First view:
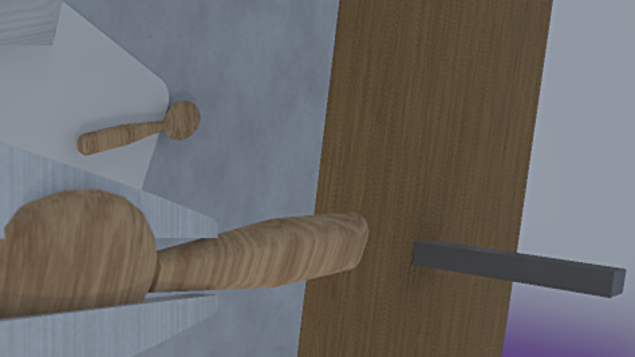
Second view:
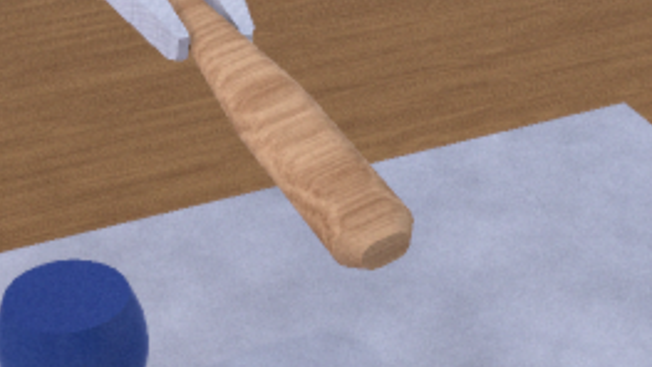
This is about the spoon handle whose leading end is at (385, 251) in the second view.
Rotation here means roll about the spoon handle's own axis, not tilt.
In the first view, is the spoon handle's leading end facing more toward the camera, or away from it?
Away

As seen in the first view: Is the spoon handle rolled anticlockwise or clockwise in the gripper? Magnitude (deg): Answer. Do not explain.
20° clockwise

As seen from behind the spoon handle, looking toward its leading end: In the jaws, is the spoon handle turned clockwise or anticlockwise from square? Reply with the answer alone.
Clockwise
